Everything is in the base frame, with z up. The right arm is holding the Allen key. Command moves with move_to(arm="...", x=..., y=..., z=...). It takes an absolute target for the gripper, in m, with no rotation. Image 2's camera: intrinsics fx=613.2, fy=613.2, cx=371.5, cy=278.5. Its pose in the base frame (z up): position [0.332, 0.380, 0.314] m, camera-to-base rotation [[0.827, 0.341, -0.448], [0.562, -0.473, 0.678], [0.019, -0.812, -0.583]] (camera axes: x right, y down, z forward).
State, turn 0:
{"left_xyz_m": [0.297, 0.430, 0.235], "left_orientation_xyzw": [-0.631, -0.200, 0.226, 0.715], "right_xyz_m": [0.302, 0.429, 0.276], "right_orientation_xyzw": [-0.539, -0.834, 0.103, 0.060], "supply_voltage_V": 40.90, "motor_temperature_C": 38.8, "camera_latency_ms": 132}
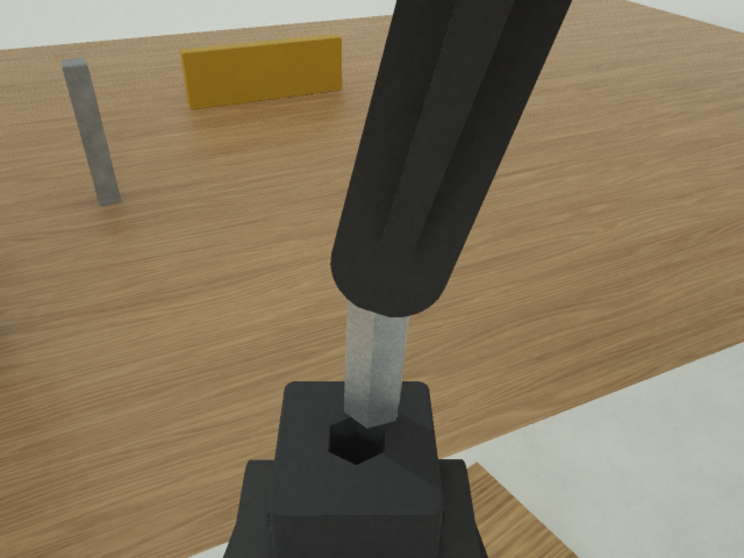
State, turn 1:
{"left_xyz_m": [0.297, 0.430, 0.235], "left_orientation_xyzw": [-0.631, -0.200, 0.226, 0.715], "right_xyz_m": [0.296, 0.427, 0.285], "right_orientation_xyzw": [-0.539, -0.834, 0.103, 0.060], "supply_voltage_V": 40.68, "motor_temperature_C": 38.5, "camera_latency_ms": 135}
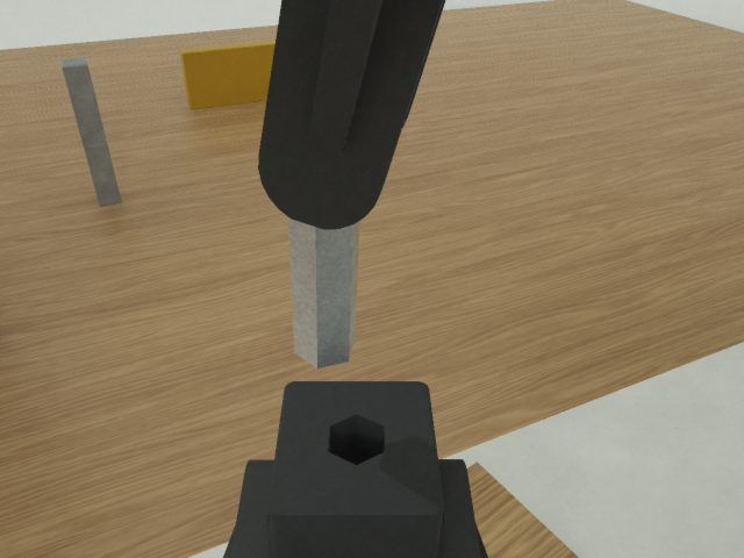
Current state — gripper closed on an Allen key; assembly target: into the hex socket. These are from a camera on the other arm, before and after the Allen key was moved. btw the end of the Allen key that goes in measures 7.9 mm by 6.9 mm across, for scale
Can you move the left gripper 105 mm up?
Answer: move_to(arm="left", x=0.297, y=0.430, z=0.340)
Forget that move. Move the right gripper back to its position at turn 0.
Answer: move_to(arm="right", x=0.302, y=0.429, z=0.276)
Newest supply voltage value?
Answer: 40.68 V
